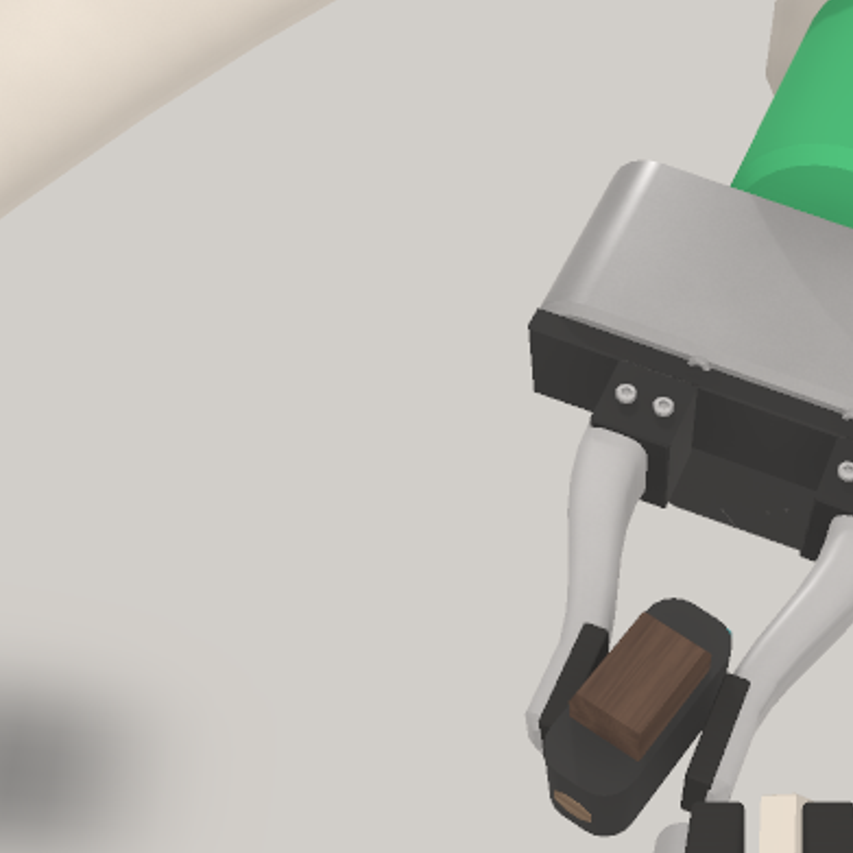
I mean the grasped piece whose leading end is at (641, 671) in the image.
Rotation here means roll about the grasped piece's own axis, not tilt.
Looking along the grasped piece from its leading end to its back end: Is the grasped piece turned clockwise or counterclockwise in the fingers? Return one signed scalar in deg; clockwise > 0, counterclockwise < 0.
14
